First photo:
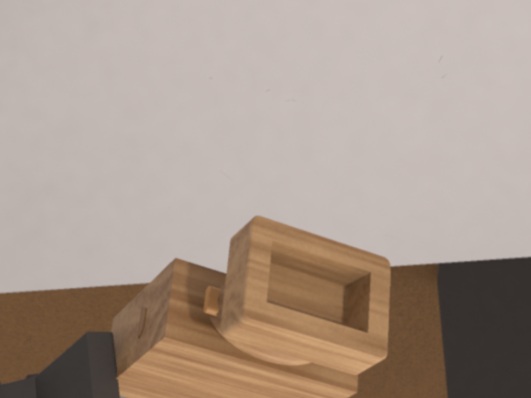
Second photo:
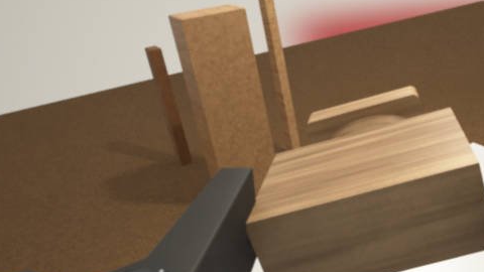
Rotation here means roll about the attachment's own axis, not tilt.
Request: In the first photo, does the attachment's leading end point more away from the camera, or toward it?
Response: Toward
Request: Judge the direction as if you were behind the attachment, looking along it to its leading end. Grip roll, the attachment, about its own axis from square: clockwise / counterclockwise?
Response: Counterclockwise
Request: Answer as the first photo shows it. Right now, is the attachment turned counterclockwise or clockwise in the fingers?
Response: Clockwise
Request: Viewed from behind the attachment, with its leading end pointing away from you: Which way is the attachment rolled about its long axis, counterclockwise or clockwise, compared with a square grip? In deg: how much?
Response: 15° counterclockwise
